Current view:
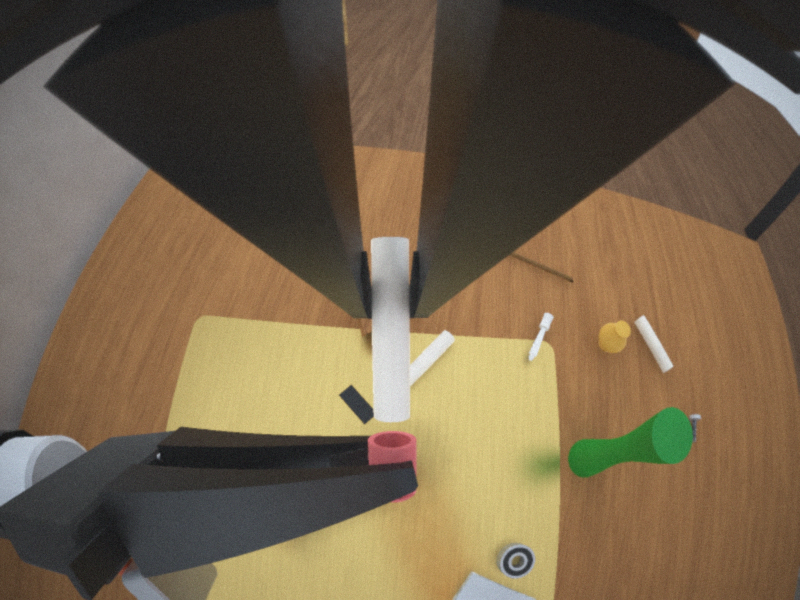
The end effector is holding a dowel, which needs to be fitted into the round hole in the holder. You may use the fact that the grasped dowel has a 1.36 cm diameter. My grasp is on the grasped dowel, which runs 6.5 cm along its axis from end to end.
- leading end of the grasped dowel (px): (392, 416)
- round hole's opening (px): (392, 439)
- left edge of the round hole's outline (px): (373, 439)
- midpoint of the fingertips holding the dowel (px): (390, 306)
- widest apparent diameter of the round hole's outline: 37 px
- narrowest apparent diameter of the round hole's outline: 14 px
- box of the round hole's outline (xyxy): [373, 432, 410, 447]
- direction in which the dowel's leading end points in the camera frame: [0.01, 1.00, 0.02]
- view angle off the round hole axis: 67 degrees
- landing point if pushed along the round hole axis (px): (392, 441)

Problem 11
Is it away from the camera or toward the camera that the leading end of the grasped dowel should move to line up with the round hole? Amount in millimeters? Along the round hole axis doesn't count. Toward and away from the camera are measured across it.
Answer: away, 2 mm

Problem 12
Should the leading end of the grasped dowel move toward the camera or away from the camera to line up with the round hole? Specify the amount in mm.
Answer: away, 2 mm
